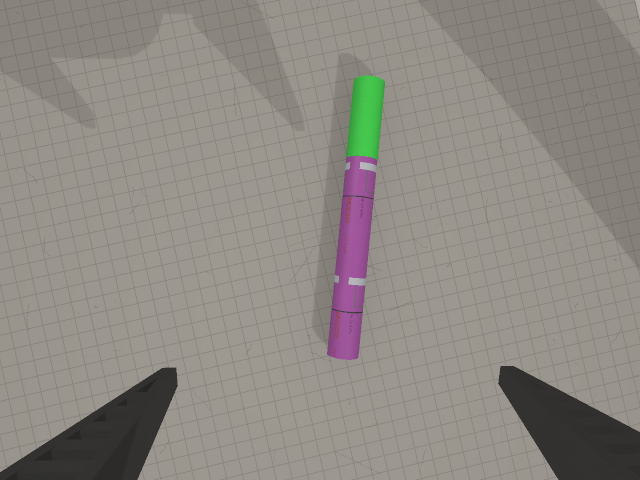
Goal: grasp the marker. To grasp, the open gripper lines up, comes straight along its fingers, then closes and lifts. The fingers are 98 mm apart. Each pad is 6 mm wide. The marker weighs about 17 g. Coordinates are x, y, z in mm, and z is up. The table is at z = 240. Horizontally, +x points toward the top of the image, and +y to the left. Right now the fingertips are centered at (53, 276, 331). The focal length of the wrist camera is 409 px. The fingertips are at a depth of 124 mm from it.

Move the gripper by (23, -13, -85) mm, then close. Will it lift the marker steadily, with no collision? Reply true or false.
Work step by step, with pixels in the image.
Open fingertips: (256, 277) and (446, 277)
Their height above the table: 6 mm
Way in: clear.
The fingers overlap it by 11 mm from their tips.
Width at the pads: 16 mm
Once gripped, the pads press on it head-on.
Weight: about 17 g
Center of mass: (356, 217)
The pads can hold that.
Answer: true

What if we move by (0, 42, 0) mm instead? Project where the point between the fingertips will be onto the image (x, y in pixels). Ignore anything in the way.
(200, 377)

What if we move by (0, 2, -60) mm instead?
(324, 334)
